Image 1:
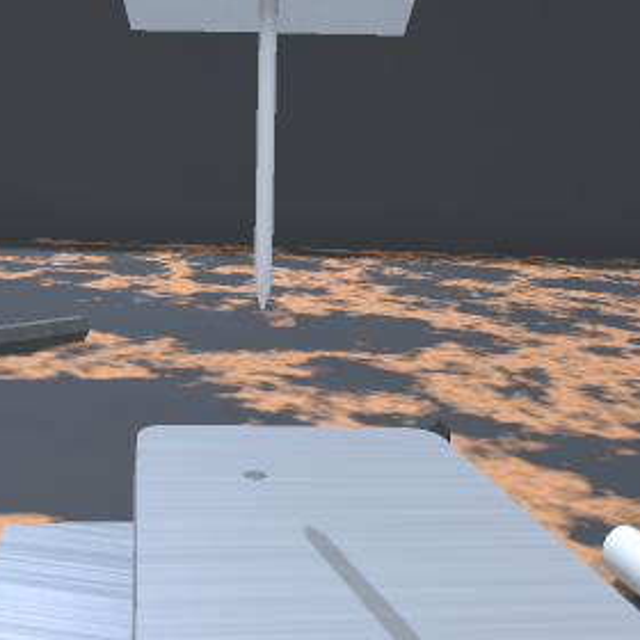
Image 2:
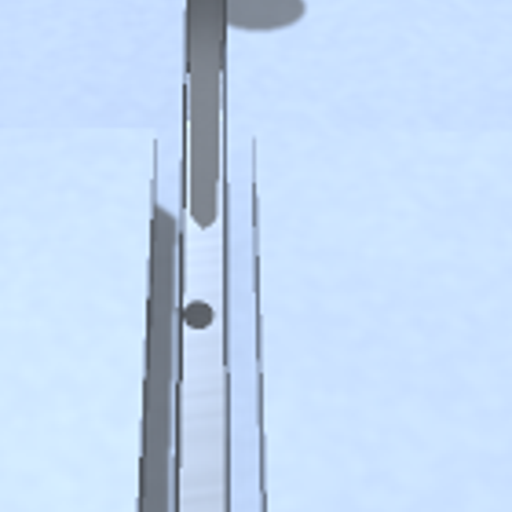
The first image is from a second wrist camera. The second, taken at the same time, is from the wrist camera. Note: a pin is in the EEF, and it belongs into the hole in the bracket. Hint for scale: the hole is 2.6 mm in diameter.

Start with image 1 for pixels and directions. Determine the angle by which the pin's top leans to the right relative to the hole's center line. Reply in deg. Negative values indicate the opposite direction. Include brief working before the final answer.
Bottom at (262, 309)
30 mm back along its center line: (267, 40)
If it were straight, that would be at (279, 43)
The difference has a component of 11.3 px to the left
At about 8.81 px/mm, that's 11.3 / 8.81 = 1.3 mm
Its top leans asin(1.3 / 30) = 2° that way, so its bottom points to the right
=> -2
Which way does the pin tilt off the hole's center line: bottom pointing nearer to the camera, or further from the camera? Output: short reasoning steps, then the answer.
If it were straight, the pin would be seen about 81° from end-on
It's seen about 76° from end-on
Its top leans 81 - 76 = 5° nearer to the camera, so its bottom points further from the camera
=> further
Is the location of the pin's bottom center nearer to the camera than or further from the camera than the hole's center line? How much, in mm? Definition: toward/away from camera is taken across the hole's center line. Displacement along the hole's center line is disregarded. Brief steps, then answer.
Image 1: bottom at (262, 309), hole at (255, 475)
Image 2: bottom at (204, 228), hole at (198, 315)
Let g be the gap along the axis, d the offset away from image 1's camera, and s the offset to the right in image 1
s ≈ -0.3 mm
In image 1 it looks 16.5 mm out along the axis: 0.94 g + 0.34 d = 16.5
In image 2 it looks 6.3 mm out along the axis: 0.39 g + 0.92 d + 0.08 s = 6.3
Solving: g = 17.8 mm, d = -0.7 mm
=> nearer, 0.7 mm
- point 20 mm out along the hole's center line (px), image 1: (266, 288)
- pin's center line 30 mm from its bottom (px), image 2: (205, 35)
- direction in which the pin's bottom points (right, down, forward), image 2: [0.00, 0.49, 0.87]
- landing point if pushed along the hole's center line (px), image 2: (194, 322)
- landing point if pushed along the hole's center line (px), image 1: (252, 477)
